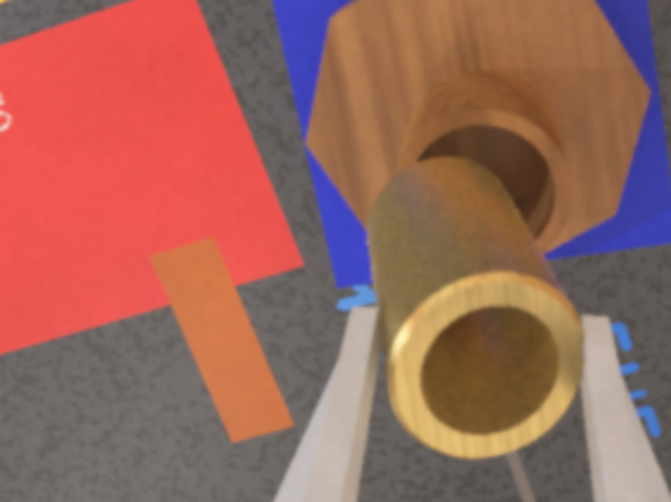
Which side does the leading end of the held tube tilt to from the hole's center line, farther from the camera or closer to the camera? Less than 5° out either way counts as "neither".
neither
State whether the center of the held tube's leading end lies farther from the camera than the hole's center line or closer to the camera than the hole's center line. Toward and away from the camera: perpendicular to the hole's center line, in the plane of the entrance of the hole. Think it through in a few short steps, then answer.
Leading end at (441, 227), hole at (481, 194)
Gap along the axis ≈ 10.9 mm
Pushed straight in, it lands at (444, 203)
Its miss has a component of 12.6 px farther from the camera
Scale that way ≈ 3.9 px/mm
Offset = 12.6 / 3.9 = 3.2 mm
So: farther
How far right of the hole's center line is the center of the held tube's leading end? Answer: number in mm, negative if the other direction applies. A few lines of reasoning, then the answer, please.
Leading end at (441, 227), hole at (481, 194)
Gap along the axis ≈ 10.9 mm
Pushed straight in, it lands at (444, 203)
Its miss has a component of 36.7 px left
Scale that way ≈ 4.21 px/mm
Offset = 36.7 / 4.21 = 8.7 mm
So: -8.7
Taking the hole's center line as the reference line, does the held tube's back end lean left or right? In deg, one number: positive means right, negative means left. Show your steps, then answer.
Leading end at (441, 227)
30 mm back along its center line: (468, 306)
If it were straight, that would be at (431, 310)
The difference has a component of 36.8 px right
At about 5.44 px/mm, that's 36.8 / 5.44 = 6.8 mm
Its back end leans asin(6.8 / 30) = 13° that way, so its leading end points left
So: +13
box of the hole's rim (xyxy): [409, 124, 555, 261]
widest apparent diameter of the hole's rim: 147 px
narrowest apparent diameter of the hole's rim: 135 px
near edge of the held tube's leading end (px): (445, 156)
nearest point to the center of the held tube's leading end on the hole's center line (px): (481, 217)
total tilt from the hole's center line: 13°
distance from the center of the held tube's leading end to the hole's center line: 9.3 mm
